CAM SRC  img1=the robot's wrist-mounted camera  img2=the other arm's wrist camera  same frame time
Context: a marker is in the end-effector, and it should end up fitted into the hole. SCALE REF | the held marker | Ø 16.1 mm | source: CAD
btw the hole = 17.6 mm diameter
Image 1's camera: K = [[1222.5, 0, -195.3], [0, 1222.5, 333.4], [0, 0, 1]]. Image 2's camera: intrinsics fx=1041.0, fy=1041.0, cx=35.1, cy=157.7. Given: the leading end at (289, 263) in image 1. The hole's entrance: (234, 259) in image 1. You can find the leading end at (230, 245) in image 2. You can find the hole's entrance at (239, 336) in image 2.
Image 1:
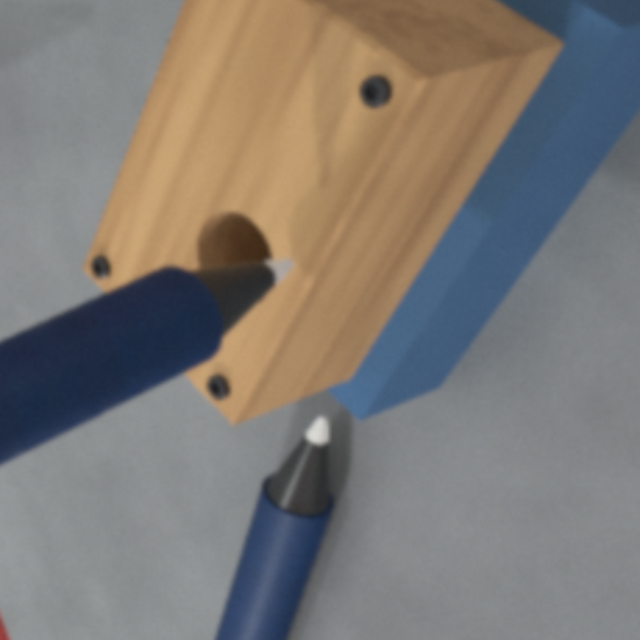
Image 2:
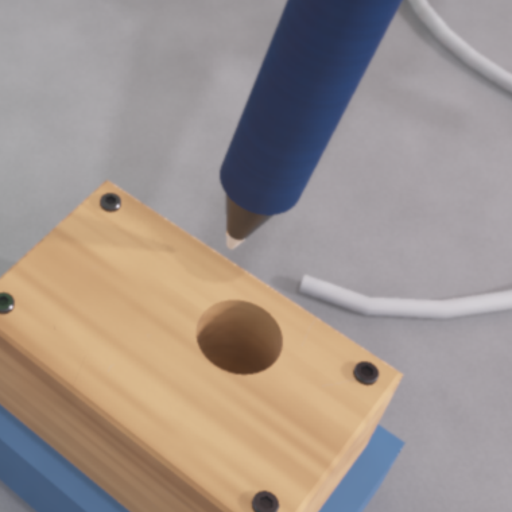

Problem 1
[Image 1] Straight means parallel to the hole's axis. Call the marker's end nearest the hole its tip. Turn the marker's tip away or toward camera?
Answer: away
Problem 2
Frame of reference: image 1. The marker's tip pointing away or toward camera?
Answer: toward
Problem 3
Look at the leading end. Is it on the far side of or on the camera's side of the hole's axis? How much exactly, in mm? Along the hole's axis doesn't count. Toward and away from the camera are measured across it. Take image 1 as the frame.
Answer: camera's side, 18 mm
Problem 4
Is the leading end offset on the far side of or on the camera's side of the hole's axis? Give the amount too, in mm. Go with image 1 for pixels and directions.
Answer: camera's side, 18 mm
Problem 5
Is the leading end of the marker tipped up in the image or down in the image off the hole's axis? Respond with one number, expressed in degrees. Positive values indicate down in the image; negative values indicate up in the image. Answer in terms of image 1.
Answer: -6
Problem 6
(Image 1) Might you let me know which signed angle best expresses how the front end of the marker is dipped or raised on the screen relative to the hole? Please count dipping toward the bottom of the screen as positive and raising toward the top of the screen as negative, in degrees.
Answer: -6°
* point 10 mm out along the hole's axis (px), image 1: (191, 273)
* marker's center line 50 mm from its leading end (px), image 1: (44, 381)
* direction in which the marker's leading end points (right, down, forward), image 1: [0.86, -0.36, 0.36]
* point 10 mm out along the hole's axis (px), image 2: (246, 309)
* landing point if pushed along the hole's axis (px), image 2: (227, 262)
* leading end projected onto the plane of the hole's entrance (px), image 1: (317, 254)
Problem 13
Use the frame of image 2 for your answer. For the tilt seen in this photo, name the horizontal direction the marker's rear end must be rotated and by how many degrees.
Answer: Left, 7°
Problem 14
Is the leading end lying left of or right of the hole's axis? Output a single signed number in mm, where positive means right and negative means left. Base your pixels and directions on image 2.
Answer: -6
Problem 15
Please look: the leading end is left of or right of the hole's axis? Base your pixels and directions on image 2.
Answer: left
